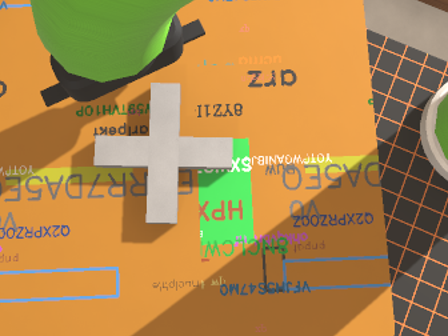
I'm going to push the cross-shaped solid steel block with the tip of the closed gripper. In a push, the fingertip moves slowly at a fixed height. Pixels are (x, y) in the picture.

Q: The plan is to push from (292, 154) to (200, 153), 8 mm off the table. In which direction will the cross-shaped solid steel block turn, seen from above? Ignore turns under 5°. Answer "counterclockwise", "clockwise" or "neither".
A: neither
